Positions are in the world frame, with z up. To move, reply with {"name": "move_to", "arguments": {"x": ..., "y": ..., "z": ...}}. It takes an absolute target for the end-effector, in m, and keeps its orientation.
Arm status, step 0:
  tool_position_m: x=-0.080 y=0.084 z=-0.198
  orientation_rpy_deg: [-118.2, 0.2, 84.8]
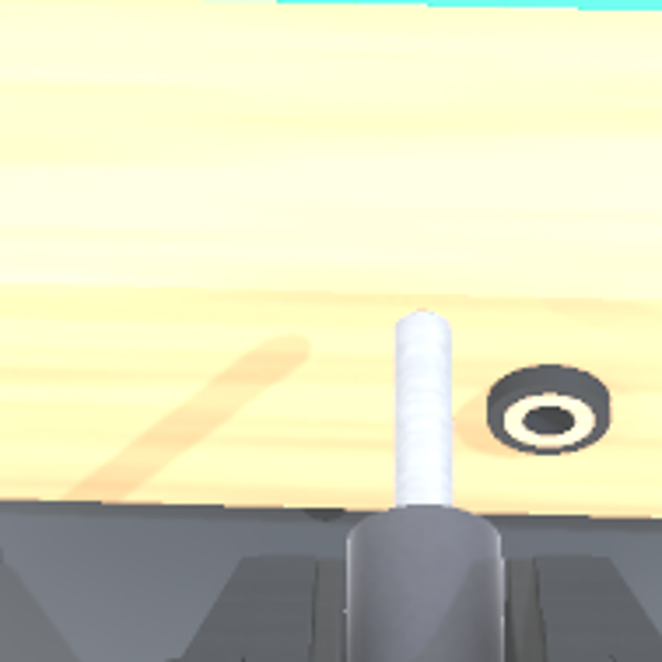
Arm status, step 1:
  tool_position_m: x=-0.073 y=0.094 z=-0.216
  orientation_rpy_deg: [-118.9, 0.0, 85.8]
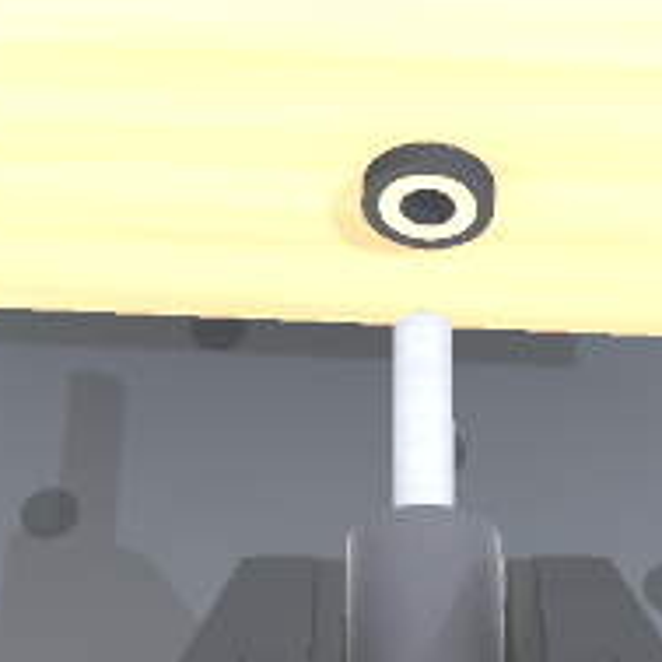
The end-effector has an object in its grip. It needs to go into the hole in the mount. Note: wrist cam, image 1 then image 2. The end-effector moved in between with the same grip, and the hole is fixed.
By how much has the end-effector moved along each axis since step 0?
x=0.007 y=0.010 z=-0.018
